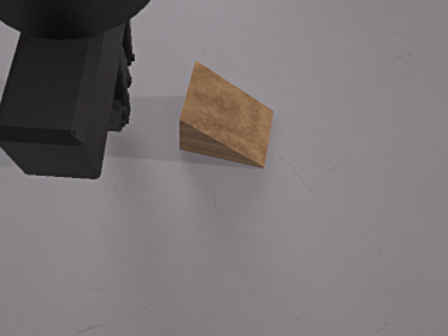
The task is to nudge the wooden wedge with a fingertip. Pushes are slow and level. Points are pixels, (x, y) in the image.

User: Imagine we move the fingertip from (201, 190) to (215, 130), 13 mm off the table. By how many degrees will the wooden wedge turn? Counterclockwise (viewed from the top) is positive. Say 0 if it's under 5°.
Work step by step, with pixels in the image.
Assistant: In the image, it goes mostly up.
The center of mass is at (217, 118).
The push's line passes through the center of mass.
Pushing up, through the center of mass, slides it with almost no turn.
Answer: 0
